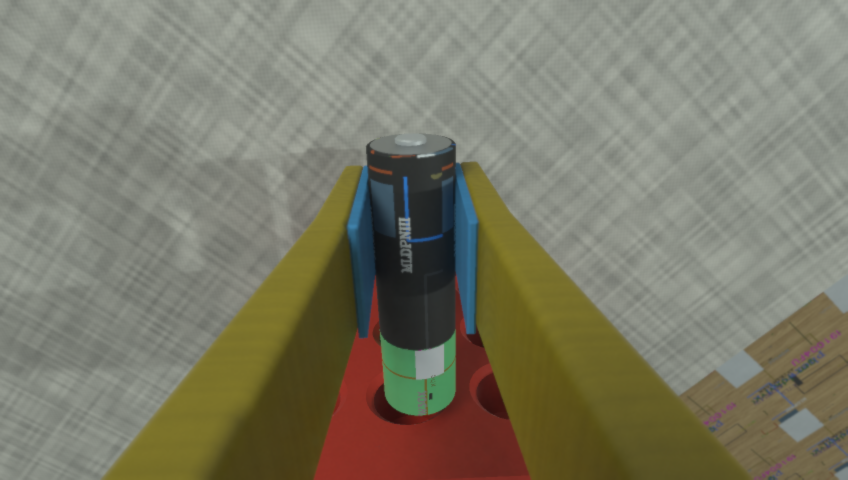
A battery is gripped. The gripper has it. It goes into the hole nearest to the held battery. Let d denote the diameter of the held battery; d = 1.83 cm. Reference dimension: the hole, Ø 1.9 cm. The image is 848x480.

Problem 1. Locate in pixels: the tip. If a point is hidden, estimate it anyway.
(420, 390)
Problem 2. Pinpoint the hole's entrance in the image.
(408, 392)
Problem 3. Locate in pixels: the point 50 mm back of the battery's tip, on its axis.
(413, 211)
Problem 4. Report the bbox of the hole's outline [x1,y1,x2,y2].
[373, 369, 443, 418]
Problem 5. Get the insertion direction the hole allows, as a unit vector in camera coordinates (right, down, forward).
[0.03, 0.90, 0.43]
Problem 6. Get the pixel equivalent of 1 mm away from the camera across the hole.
2.6
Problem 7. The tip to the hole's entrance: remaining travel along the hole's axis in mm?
4.1 mm
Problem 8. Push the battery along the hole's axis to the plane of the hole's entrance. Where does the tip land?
(420, 402)
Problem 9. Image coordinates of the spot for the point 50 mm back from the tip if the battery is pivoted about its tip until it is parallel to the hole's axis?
(413, 211)
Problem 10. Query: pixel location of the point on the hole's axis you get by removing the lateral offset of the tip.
(407, 380)
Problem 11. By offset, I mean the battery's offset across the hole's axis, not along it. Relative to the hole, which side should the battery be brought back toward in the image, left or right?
Left
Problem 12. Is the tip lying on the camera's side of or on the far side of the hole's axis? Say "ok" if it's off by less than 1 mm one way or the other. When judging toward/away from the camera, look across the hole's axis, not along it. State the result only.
camera's side
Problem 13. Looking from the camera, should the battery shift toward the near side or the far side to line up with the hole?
Far side
